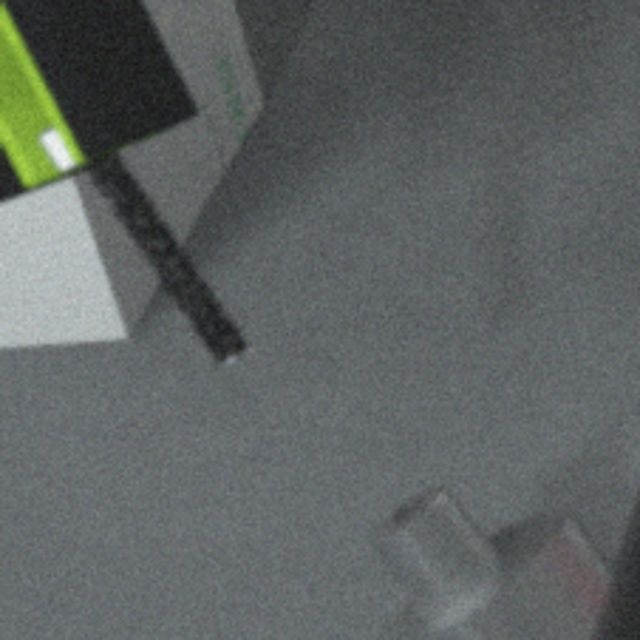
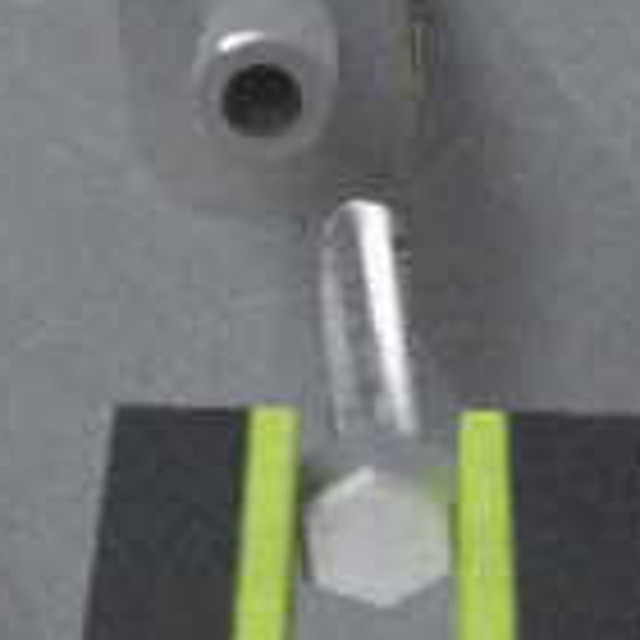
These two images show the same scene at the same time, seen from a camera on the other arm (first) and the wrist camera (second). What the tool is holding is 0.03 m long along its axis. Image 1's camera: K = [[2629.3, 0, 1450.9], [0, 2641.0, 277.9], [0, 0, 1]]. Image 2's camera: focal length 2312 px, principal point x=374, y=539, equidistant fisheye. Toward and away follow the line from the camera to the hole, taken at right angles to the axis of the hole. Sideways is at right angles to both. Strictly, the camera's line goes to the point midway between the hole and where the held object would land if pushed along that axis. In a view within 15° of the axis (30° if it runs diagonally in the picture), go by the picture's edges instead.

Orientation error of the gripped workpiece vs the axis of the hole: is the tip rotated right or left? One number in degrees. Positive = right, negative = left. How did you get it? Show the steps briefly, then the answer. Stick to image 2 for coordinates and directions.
Tip at x=362, y=235
30 mm back along its center line: x=379, y=546
If it were straight, that would be at x=353, y=495
The difference has a component of 31.6 px right
At about 20.7 px/mm, that's 31.6 / 20.7 = 1.5 mm
Its tail end leans asin(1.5 / 30) = 3° that way, so its tip points left
Answer: -3
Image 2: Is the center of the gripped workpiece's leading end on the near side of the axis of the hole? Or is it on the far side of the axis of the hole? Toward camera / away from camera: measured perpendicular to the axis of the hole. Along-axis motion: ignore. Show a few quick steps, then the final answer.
Image 2: tip at x=362, y=235, hole at x=262, y=102
Image 1: tip at x=235, y=358, hole at x=405, y=512
Let g be the gap along the axis, d the offset away from image 2's camera, and s the offset to the right in image 2
s ≈ 7.1 mm
In image 2 it looks 7.0 mm out along the axis: 0.37 g + 0.93 d - 0.06 s = 7.0
In image 1 it looks 23.8 mm out along the axis: 0.98 g + 0.09 d + 0.18 s = 23.8
Solving: g = 23.1 mm, d = -1.2 mm
Answer: Near side
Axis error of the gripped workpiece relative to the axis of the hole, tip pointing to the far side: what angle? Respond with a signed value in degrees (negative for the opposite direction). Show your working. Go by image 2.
Tip at x=362, y=235
30 mm back along its center line: x=379, y=546
If it were straight, that would be at x=353, y=495
The difference has a component of 50.3 px to the far side
At about 17.67 px/mm, that's 50.3 / 17.67 = 2.8 mm
Its tail end leans asin(2.8 / 30) = 5° that way, so its tip points to the near side
Answer: -5
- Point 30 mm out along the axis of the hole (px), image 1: x=234, y=289
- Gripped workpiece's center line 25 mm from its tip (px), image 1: x=100, y=158
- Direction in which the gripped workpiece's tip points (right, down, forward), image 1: [0.47, 0.85, 0.24]
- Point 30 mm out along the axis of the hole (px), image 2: x=233, y=293
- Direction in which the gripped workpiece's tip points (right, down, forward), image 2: [-0.03, -0.61, 0.79]
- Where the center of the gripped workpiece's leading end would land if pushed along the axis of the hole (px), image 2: x=367, y=96
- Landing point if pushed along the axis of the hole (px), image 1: x=366, y=526
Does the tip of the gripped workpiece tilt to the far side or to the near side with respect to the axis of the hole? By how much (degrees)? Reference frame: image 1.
Near side, 5°
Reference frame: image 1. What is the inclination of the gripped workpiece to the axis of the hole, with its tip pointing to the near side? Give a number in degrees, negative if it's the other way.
5
